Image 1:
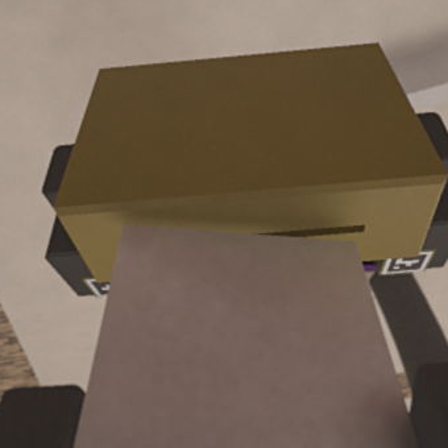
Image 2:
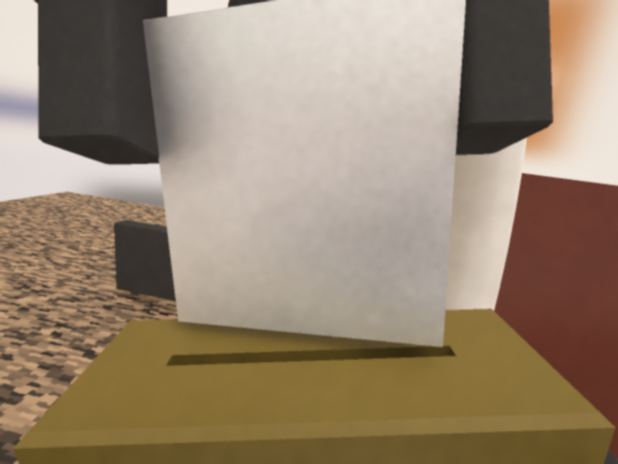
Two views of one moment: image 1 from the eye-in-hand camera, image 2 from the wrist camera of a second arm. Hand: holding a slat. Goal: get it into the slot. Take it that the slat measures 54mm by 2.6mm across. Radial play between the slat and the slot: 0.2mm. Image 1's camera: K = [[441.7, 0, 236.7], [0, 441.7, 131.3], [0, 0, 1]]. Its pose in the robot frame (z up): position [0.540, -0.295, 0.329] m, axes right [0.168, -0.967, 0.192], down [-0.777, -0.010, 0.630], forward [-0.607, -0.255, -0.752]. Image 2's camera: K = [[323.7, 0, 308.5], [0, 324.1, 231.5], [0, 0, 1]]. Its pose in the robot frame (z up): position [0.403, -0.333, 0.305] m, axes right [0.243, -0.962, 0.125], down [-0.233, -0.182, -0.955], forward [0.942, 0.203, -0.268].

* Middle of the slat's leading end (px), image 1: [242, 236]
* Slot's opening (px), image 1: [251, 237]
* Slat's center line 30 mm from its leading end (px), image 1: [249, 370]
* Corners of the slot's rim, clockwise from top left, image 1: [139, 243], [365, 224], [363, 232], [142, 250]
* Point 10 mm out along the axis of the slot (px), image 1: [254, 275]
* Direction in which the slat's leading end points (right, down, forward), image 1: [-0.04, -0.60, 0.80]
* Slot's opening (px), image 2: [311, 355]
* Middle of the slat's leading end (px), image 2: [299, 330]
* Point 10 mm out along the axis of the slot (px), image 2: [309, 309]
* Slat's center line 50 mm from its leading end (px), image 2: [289, 62]
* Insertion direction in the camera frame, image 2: [0.03, 0.95, 0.30]
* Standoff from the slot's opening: 0.3 cm
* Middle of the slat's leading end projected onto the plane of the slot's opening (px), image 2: [300, 341]
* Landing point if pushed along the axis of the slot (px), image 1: [241, 227]

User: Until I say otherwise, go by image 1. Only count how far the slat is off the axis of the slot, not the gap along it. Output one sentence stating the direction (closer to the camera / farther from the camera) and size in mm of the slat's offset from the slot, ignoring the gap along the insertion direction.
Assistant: The slat is 4 mm closer to the camera.

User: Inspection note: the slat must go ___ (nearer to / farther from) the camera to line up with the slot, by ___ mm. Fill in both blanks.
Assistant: Farther from, 4 mm

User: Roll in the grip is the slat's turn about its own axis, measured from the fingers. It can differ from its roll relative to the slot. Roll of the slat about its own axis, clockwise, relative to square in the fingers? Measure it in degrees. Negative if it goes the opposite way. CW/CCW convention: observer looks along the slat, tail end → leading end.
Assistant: +11

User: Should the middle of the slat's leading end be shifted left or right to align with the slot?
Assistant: Right

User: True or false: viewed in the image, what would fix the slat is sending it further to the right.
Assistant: True

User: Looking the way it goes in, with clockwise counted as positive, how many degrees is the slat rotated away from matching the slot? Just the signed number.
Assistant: +14

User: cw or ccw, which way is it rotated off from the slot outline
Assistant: cw

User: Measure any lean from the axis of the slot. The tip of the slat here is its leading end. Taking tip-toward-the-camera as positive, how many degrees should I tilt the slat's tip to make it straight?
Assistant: 5 degrees

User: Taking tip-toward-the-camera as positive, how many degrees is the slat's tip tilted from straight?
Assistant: -5 degrees

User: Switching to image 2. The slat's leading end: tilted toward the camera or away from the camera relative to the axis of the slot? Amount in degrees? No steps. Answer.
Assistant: Toward, 5°

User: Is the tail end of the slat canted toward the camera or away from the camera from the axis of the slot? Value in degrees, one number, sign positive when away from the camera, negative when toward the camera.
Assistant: +5
